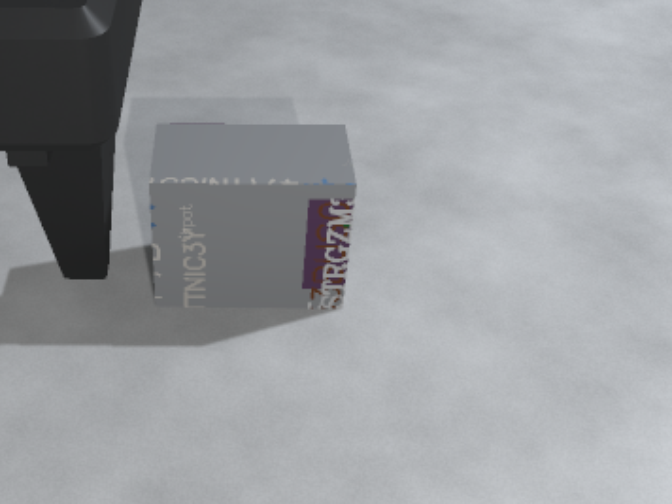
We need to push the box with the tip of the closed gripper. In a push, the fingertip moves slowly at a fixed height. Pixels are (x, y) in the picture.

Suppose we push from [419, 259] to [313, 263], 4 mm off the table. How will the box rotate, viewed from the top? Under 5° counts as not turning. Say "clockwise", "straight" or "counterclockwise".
straight
